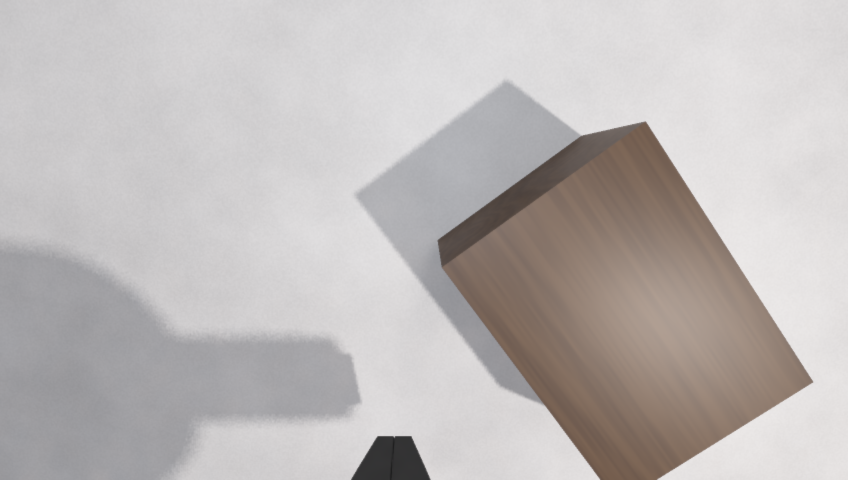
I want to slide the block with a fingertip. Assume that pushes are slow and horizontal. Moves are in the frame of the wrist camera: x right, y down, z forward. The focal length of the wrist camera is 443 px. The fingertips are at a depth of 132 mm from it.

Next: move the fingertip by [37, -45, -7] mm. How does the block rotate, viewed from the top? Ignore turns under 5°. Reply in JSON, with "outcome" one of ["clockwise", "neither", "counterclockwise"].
{"outcome": "clockwise"}

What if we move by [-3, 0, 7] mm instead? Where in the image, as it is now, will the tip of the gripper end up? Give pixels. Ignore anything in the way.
[388, 443]

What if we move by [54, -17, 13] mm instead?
[563, 383]

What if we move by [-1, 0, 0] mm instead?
[391, 454]
